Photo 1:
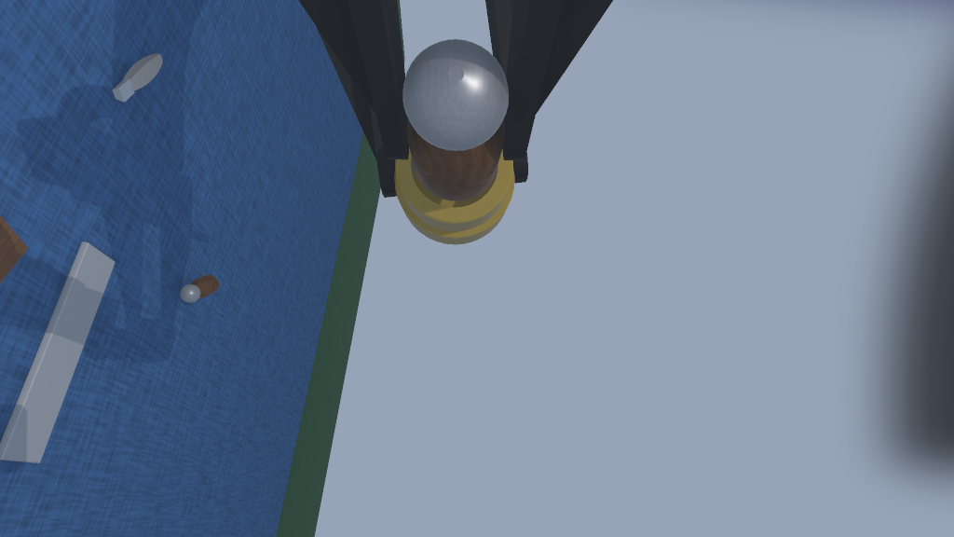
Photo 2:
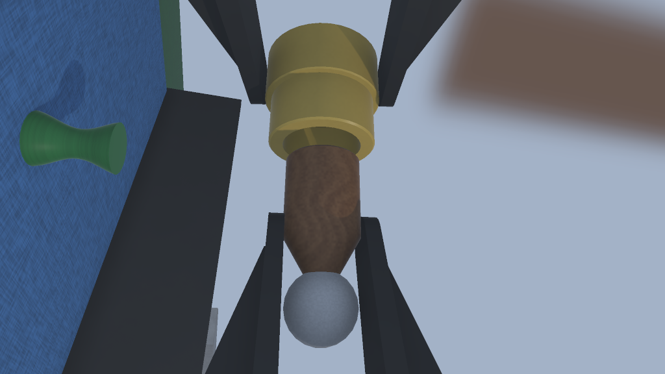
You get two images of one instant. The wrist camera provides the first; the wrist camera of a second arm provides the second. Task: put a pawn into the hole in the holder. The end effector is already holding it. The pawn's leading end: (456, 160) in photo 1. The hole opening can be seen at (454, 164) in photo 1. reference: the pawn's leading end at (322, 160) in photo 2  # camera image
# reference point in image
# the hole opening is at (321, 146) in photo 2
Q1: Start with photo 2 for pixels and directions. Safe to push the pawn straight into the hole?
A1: Yes. It's lined up and straight, so guide it straight in.
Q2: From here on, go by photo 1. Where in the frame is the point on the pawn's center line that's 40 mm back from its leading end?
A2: (455, 73)
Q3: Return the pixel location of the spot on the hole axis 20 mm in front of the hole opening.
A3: (454, 132)
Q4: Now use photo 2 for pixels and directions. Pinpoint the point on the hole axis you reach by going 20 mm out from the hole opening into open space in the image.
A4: (320, 229)
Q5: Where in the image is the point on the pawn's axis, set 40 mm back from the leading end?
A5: (320, 347)
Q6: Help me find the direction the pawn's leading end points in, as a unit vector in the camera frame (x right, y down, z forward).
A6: [0.00, -0.93, 0.36]
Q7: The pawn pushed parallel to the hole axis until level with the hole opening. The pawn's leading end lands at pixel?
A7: (323, 147)
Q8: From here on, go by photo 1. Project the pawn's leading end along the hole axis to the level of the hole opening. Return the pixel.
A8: (456, 165)
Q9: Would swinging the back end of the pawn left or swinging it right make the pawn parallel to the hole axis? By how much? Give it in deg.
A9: 0°
